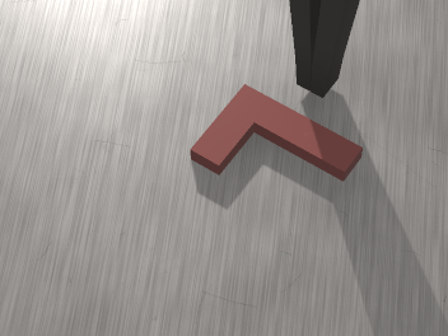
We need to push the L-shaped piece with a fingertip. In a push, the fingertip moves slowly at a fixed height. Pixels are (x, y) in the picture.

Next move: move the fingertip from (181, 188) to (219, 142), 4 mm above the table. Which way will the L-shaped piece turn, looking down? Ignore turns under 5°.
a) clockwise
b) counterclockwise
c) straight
a
